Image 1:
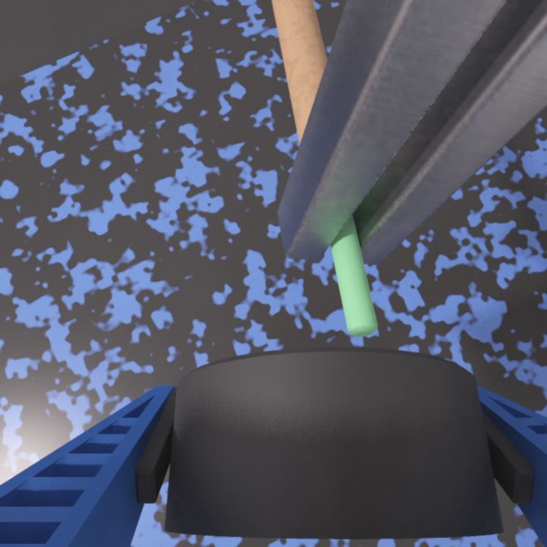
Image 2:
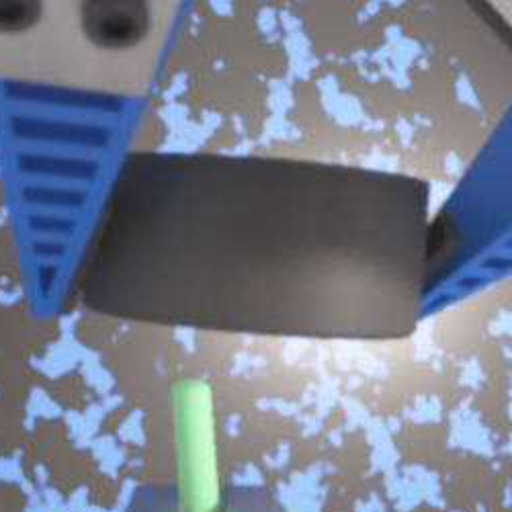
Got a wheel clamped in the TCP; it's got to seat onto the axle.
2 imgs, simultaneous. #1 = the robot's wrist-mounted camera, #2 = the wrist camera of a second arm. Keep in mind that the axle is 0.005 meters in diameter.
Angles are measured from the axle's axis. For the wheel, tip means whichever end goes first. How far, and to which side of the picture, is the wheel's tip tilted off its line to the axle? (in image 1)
7° to the right
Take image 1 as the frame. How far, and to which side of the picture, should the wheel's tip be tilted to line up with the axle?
7° to the left
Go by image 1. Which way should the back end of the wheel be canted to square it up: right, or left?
It should be canted right.
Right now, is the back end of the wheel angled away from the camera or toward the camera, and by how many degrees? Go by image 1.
Toward the camera, 6 degrees
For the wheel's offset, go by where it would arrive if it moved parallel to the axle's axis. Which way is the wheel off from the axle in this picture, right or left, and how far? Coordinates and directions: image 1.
Left, 8 mm
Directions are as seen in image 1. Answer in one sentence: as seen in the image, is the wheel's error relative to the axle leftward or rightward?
Its error is leftward.
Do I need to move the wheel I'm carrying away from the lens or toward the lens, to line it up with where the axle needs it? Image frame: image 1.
I need to move it away from the lens.
